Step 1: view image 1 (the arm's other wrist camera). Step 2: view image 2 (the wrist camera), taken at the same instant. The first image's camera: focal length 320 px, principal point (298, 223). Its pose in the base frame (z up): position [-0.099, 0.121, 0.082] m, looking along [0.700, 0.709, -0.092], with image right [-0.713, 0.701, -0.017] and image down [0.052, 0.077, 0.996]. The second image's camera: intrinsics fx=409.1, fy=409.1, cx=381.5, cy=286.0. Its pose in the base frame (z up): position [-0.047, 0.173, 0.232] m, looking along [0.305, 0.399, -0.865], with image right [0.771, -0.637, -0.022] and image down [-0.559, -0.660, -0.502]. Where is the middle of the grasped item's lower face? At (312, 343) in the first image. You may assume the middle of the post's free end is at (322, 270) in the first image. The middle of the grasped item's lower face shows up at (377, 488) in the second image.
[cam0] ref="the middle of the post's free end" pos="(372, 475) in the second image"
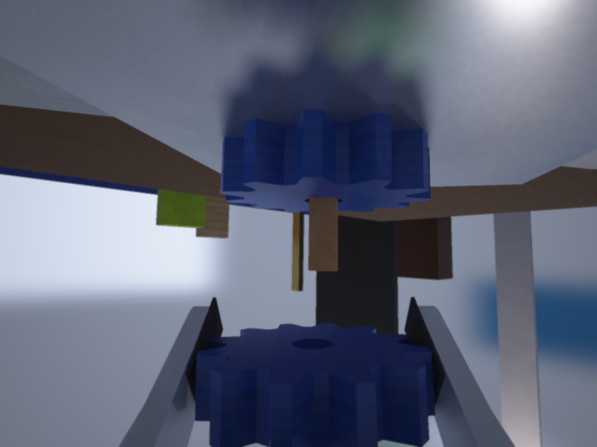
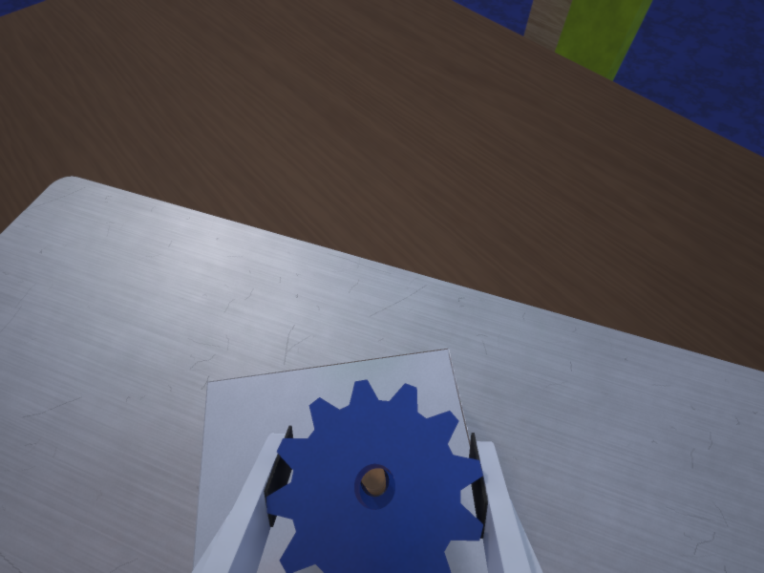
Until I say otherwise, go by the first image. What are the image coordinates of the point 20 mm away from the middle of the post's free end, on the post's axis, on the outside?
(322, 347)
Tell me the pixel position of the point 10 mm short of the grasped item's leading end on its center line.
(313, 386)
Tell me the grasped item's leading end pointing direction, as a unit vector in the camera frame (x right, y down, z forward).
[-0.01, -0.99, 0.12]
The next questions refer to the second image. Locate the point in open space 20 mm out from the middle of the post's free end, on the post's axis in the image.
(369, 468)
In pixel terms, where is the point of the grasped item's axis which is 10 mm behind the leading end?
(375, 486)
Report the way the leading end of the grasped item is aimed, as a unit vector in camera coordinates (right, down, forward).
[0.05, 0.48, 0.88]
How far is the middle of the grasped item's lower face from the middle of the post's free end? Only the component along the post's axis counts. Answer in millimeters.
18 mm
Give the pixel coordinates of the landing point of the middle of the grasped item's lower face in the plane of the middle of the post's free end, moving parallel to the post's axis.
(379, 492)
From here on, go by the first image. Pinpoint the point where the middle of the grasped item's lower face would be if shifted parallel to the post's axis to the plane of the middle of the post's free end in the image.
(313, 271)
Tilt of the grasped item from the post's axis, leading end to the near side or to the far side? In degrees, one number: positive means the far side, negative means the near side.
2
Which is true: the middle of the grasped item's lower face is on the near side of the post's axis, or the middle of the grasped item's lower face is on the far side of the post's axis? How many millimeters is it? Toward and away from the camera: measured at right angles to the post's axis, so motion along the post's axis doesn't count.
5 mm to the near side
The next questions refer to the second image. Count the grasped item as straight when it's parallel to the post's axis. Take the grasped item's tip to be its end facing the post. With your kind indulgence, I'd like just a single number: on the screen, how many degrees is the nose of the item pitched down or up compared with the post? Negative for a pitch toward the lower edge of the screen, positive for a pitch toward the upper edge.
+2°
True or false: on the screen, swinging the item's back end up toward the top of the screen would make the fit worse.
False
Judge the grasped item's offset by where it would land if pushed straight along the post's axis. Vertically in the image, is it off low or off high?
Low
